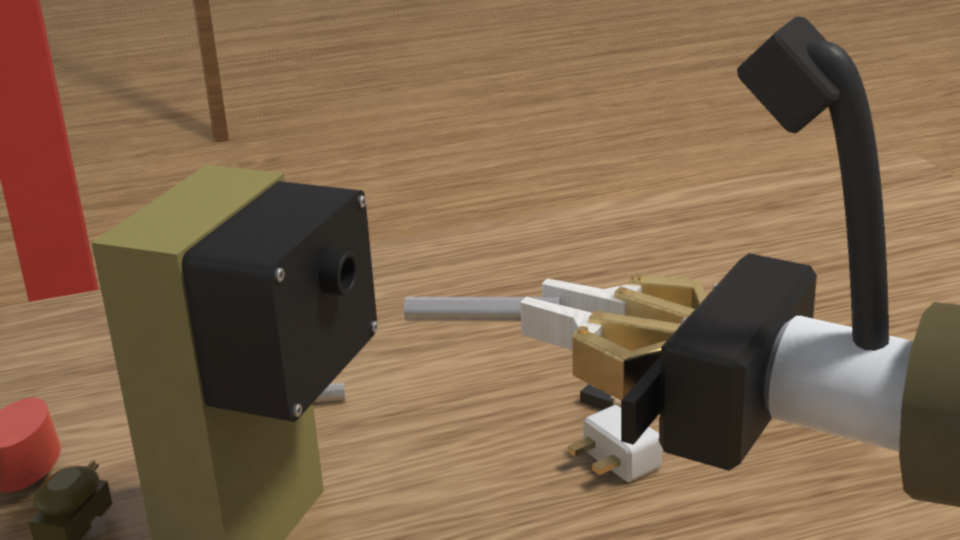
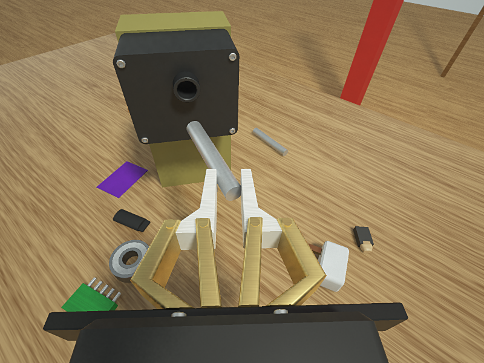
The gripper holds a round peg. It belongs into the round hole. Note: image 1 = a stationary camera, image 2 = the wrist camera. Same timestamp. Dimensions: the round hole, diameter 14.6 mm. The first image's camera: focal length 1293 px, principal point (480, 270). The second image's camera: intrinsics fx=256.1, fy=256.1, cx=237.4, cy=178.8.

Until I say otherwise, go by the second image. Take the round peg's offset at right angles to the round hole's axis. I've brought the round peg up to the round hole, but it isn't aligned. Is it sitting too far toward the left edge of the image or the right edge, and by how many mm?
The right edge, 1.3 mm
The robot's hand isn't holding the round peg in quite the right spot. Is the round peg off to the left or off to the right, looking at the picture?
It's off to the right.
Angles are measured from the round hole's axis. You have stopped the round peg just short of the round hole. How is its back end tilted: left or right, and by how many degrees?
Right, 14°
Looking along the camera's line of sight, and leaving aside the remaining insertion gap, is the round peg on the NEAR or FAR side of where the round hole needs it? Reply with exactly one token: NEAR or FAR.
FAR
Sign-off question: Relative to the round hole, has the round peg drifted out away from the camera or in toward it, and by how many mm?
Out away from the camera, 14.9 mm
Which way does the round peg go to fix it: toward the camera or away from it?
Toward the camera, 14.9 mm.
